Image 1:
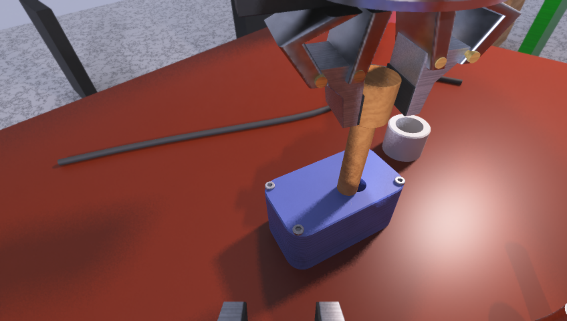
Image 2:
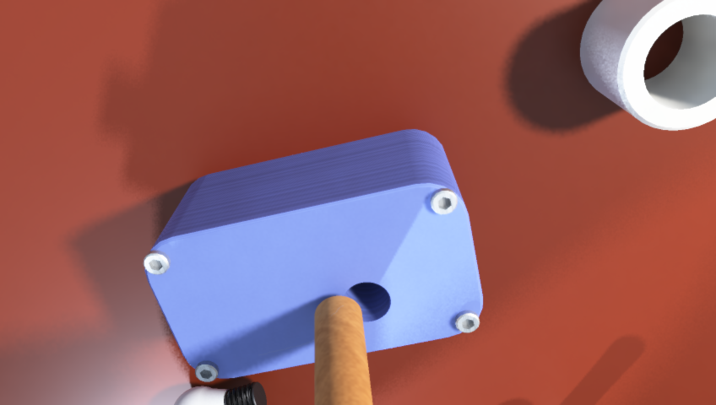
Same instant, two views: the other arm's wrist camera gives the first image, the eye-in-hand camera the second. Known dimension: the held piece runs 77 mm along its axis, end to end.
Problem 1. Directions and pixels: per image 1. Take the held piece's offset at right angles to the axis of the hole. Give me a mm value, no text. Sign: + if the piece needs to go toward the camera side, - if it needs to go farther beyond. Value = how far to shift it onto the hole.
-6.5

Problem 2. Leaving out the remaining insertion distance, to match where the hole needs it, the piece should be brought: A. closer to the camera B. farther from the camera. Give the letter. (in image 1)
B

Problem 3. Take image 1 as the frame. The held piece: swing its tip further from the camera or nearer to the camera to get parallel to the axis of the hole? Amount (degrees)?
further, 2°

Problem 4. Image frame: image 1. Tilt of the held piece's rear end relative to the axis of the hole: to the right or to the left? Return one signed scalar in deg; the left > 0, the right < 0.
-3
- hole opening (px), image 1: [356, 184]
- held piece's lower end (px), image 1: [347, 188]
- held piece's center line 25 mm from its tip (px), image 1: [354, 159]
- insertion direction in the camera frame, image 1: [0.04, 0.72, 0.69]
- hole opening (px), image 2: [366, 302]
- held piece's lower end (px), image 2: [338, 315]
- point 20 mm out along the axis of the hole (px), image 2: [368, 351]
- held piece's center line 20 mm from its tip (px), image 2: [341, 366]
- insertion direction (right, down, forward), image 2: [0.00, -0.44, 0.90]
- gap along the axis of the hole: 1.9 mm
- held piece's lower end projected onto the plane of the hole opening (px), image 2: [338, 311]
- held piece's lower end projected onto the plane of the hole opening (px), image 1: [346, 190]

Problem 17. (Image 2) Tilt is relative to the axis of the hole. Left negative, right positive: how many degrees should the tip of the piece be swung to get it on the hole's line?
4°

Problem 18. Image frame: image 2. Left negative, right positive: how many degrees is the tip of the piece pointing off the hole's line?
-4°

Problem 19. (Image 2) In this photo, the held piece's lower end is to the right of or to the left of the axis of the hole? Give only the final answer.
left
